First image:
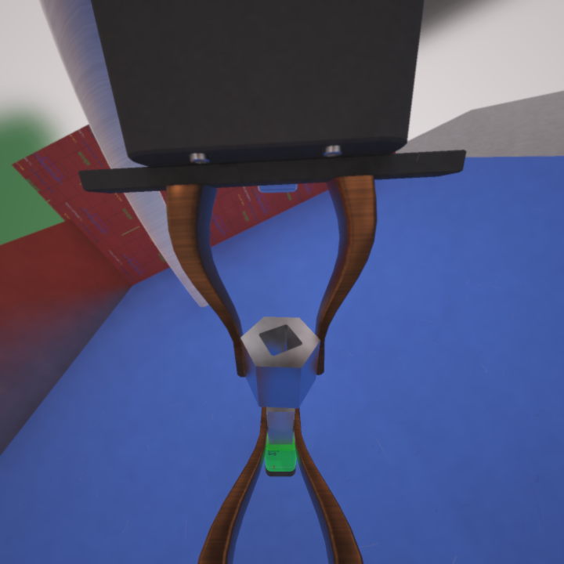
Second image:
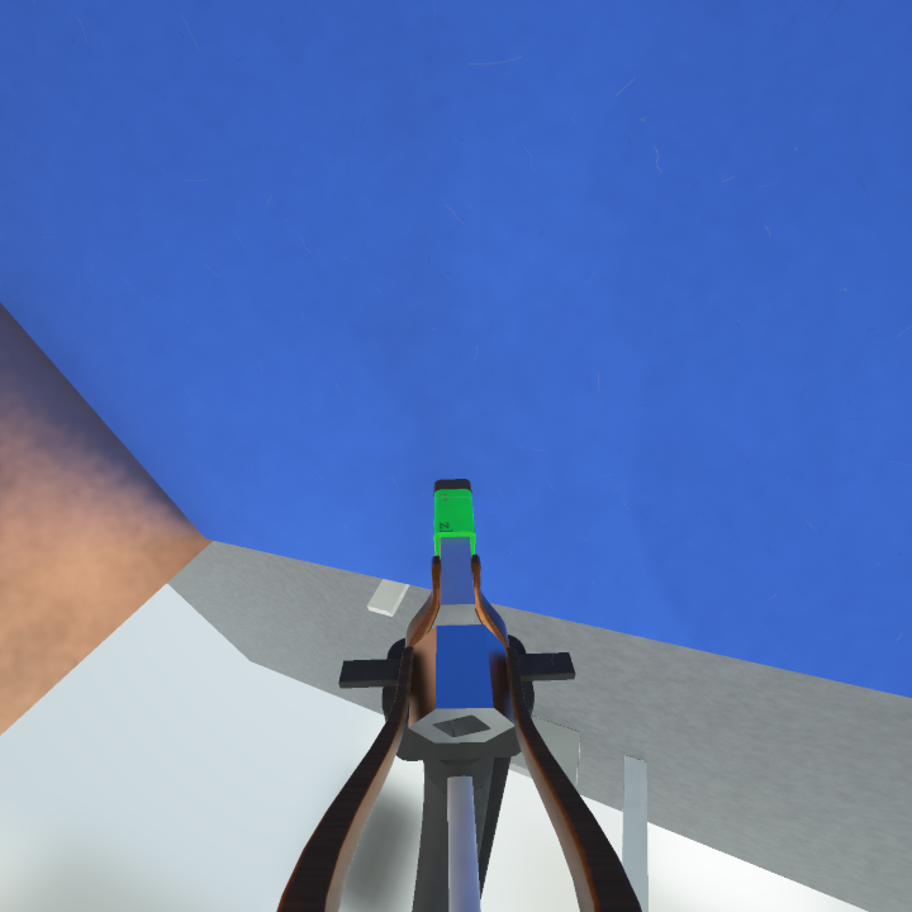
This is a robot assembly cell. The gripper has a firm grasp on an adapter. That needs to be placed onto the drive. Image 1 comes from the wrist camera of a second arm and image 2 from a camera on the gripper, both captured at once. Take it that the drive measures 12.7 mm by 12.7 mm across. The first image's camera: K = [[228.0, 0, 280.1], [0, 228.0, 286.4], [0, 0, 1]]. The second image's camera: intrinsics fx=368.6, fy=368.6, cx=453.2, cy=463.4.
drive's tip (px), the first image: (280, 398)
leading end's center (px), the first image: (280, 378)
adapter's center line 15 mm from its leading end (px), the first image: (280, 354)
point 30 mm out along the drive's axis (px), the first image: (280, 353)
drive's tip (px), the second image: (457, 613)
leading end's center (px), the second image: (458, 645)
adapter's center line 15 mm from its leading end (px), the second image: (460, 694)
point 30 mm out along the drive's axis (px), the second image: (461, 707)
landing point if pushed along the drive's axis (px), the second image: (457, 611)
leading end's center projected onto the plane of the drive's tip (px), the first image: (280, 394)
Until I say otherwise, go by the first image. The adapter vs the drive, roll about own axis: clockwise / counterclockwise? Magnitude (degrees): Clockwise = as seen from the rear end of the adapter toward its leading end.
27° counterclockwise
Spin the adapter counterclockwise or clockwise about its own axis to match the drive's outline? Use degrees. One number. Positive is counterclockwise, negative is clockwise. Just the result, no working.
-27
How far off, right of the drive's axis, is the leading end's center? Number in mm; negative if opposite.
-0.1
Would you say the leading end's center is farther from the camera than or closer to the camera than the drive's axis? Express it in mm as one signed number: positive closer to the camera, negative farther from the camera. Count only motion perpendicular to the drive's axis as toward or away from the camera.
-1.7
